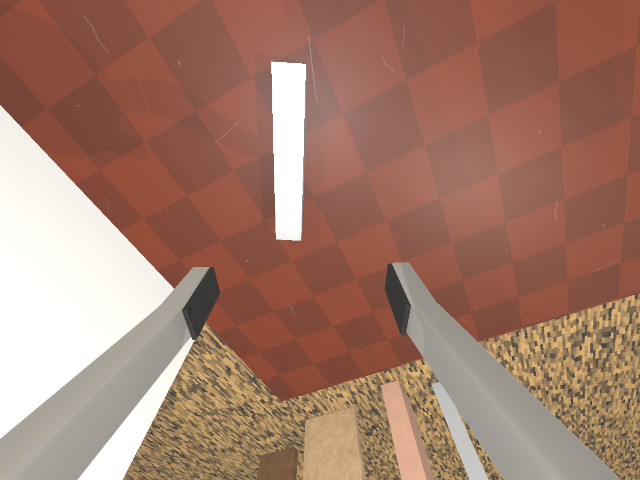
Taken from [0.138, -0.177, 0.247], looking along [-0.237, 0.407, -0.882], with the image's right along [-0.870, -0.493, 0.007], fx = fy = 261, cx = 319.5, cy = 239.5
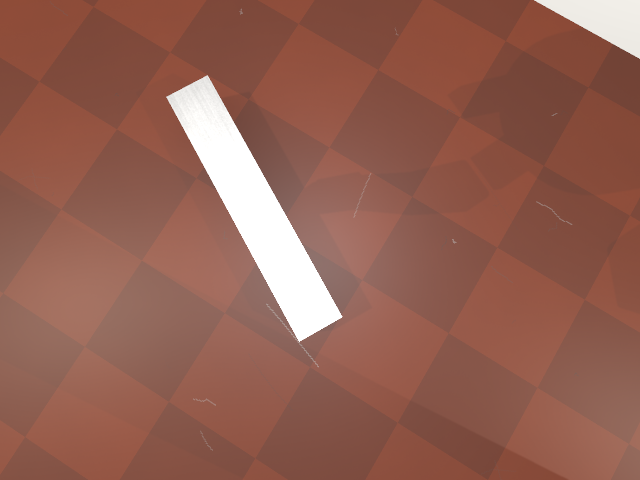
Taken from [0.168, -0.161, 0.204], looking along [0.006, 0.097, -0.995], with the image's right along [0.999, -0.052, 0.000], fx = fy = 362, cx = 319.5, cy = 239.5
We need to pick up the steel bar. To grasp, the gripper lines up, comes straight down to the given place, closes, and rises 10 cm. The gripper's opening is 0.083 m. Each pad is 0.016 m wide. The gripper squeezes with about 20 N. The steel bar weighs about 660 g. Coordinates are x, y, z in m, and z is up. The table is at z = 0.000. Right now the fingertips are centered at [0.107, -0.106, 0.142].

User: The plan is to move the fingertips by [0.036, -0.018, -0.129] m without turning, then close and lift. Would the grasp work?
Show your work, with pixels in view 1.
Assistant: Open fingertips: [234, 159] and [330, 157]
Their height above the table: 0.014 m
Way in: clear.
The fingers overlap it by 0.011 m from their tips.
Width at the pads: 0.024 m
Once gripped, the pads press on it head-on.
Weight: about 660 g
Center of mass: [289, 162], 0.004 m horizontally from the middle of where it's gripped
The pads can hold that.
Answer: Yes.
